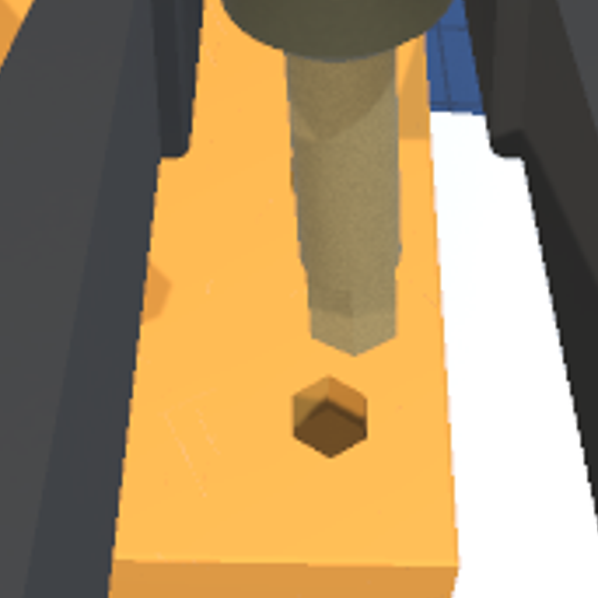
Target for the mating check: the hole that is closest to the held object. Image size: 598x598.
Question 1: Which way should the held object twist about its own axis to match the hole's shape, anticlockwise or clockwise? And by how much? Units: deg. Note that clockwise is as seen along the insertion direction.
0 deg
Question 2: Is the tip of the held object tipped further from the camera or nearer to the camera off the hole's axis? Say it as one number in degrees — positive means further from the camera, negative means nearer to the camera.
-18
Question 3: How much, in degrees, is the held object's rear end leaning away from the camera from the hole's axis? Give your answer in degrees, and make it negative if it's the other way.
18
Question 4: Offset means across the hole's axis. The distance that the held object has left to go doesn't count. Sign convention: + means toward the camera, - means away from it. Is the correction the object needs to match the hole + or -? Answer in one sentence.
The correction is -.
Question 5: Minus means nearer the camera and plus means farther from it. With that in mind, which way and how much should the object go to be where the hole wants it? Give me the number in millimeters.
+2.2 mm
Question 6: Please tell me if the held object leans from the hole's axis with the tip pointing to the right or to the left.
Right
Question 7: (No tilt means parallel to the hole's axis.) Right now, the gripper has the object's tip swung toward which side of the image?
Right
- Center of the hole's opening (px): [329, 416]
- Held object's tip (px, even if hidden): [353, 321]
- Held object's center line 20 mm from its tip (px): [346, 175]
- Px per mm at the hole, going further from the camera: 8.4
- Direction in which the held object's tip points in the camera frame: [0.10, 0.82, 0.56]
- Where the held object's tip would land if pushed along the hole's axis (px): [348, 435]
